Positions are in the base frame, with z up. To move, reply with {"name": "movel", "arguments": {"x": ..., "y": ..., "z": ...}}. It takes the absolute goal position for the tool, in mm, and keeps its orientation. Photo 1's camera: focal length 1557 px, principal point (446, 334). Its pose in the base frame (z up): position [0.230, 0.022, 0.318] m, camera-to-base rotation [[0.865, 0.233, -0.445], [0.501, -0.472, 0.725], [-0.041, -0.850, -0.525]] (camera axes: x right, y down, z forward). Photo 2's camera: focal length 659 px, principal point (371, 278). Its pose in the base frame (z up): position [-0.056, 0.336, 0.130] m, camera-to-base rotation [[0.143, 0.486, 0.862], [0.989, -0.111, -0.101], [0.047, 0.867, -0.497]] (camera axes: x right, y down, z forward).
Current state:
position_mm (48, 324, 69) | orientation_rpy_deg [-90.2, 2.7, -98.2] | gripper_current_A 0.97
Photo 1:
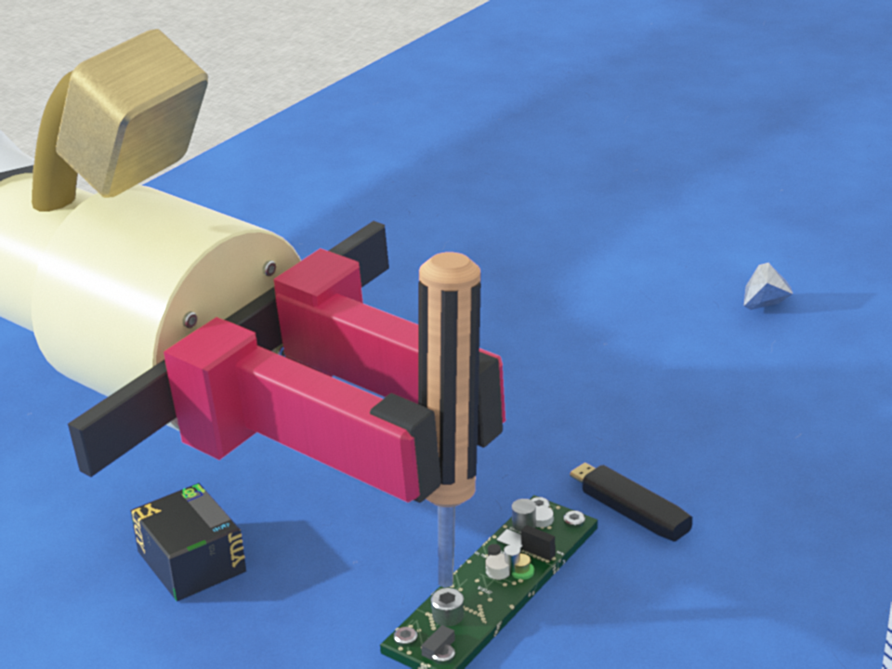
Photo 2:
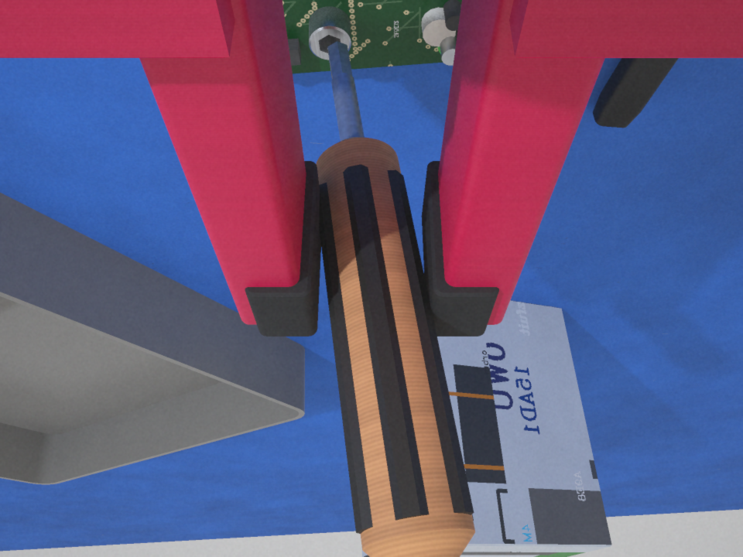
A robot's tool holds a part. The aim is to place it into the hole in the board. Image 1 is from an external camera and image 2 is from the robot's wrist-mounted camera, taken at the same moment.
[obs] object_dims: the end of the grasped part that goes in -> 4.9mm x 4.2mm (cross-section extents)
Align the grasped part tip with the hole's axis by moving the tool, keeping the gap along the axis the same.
{"name": "movel", "arguments": {"x": 49, "y": 322, "z": 69}}
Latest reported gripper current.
0.97 A
